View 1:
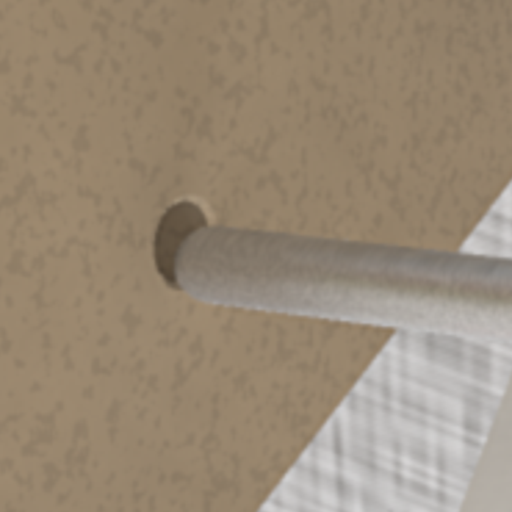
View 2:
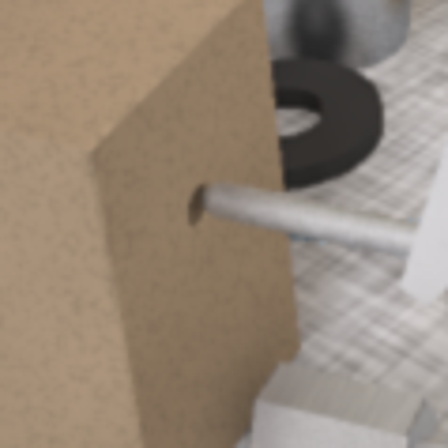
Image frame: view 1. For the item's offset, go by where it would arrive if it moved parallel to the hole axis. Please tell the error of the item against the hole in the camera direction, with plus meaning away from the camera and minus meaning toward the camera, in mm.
-1.6 mm

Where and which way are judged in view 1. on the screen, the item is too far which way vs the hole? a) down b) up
a
